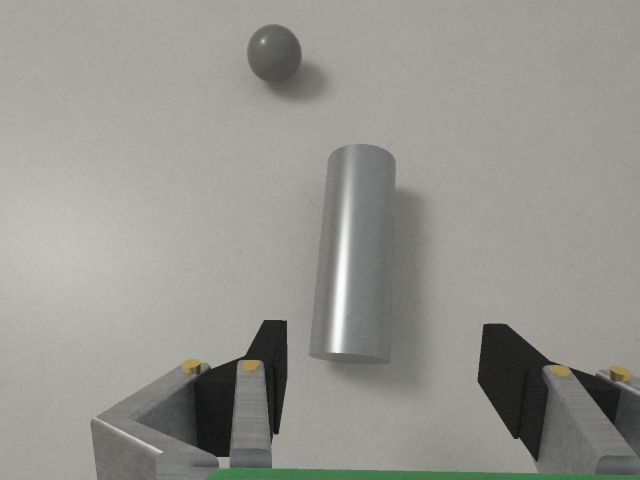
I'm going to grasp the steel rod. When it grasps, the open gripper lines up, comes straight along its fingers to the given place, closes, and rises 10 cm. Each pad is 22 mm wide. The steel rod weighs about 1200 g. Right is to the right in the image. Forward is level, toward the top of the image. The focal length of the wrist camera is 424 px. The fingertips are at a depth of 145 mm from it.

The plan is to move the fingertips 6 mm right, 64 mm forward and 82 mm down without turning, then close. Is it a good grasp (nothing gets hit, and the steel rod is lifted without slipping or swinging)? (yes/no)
yes

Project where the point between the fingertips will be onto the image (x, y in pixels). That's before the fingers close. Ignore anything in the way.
[367, 255]

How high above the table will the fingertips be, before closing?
11 mm

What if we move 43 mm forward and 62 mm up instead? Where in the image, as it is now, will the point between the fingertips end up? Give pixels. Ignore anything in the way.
[408, 139]

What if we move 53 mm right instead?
[536, 351]

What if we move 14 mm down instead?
[378, 355]

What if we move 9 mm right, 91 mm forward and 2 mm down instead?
[392, 134]

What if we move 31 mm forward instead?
[378, 264]

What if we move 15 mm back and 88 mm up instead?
[477, 381]

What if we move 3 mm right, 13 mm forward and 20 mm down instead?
[381, 325]

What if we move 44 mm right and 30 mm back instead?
[526, 447]
